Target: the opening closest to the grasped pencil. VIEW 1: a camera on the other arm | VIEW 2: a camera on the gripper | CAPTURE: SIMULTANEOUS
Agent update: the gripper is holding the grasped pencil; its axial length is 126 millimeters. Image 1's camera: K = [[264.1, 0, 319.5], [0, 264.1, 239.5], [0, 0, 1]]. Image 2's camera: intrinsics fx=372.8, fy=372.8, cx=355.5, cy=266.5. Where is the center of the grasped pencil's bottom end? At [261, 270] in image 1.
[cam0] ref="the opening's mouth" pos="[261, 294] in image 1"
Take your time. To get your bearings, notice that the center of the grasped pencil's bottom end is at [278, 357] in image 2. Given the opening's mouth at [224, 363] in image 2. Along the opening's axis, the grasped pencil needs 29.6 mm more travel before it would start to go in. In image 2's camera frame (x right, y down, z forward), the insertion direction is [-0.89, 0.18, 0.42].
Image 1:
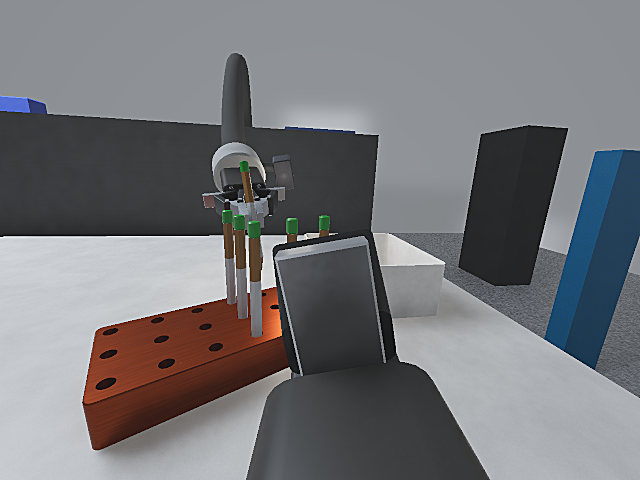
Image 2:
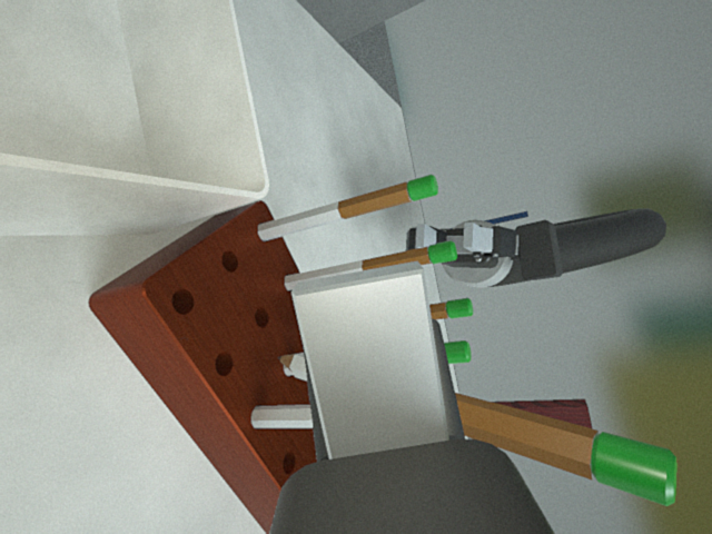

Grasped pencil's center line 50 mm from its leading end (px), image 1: [254, 227]
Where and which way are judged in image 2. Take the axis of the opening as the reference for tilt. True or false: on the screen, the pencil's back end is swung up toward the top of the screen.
False
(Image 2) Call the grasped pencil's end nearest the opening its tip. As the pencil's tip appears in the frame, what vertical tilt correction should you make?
Tip tilted down
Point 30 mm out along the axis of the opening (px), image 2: [277, 358]
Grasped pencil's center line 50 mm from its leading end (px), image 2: [367, 385]
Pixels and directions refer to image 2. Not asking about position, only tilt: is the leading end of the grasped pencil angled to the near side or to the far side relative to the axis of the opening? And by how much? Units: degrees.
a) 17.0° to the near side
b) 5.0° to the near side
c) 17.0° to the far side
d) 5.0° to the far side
c
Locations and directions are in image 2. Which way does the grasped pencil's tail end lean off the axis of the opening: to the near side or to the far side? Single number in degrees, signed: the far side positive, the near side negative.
-17.0
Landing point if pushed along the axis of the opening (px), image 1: [262, 294]
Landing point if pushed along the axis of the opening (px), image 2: [225, 362]
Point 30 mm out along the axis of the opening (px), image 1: [261, 270]
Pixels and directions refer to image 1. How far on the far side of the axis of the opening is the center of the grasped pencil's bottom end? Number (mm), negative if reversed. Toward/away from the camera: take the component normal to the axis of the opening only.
-0.9
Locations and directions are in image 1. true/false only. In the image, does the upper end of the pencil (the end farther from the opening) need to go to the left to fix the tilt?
false
